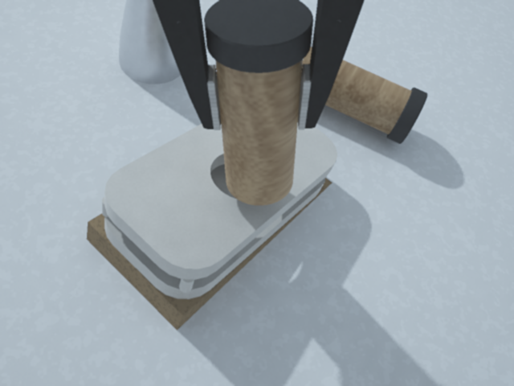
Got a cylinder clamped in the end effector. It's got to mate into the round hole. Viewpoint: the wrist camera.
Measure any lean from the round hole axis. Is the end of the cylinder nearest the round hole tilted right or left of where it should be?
right

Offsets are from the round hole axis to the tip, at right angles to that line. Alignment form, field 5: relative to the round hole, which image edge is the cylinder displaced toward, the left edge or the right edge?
Right edge

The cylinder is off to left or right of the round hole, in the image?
Right

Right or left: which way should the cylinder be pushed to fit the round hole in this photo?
It should be pushed to the left.

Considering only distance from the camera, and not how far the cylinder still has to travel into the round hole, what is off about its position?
It is too close to the camera

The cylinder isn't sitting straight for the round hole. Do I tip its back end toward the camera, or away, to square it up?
Away
